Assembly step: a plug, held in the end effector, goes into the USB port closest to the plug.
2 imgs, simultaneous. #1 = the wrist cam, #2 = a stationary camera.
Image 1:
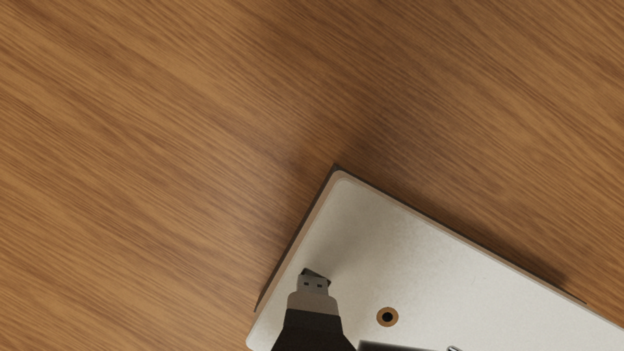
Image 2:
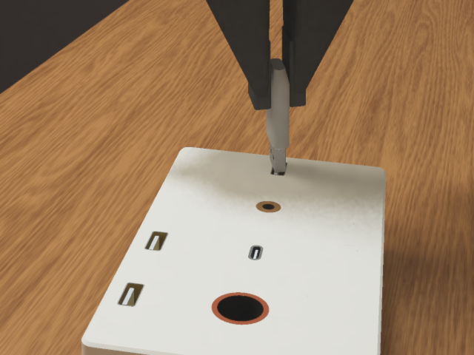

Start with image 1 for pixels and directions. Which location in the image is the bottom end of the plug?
(311, 280)
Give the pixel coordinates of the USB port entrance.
(315, 279)
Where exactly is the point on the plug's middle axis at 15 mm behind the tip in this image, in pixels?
(312, 306)
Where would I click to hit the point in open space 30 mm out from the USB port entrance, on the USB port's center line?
(314, 333)
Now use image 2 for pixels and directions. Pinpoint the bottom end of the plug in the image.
(277, 165)
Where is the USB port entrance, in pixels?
(279, 168)
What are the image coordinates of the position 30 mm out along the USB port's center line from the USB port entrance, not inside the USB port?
(284, 100)
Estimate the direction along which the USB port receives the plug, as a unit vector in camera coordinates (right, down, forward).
[-0.05, 0.90, 0.44]
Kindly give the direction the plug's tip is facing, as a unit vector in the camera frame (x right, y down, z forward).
[0.02, 0.87, 0.50]
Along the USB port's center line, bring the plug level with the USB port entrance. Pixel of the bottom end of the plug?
(277, 166)
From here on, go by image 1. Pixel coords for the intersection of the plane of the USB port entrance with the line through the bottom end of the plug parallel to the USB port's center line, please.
(311, 279)
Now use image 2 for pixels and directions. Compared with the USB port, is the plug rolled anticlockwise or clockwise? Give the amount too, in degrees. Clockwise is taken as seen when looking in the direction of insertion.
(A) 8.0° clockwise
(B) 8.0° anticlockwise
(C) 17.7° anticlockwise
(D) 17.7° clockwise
C
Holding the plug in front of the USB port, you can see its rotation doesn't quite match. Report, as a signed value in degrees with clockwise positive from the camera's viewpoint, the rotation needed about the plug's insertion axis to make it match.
+17.7 degrees
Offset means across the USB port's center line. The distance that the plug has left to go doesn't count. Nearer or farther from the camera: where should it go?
nearer
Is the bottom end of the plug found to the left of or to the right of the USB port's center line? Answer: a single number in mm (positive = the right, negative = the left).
-1
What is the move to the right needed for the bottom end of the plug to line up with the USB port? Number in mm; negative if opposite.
1
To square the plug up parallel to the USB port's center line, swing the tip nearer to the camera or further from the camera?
nearer
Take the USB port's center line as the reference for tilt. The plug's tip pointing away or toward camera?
away
